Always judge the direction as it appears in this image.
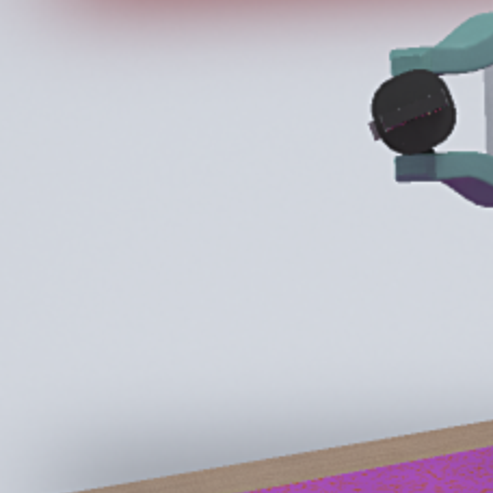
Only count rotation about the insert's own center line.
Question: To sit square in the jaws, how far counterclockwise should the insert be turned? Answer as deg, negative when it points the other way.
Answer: -19.0
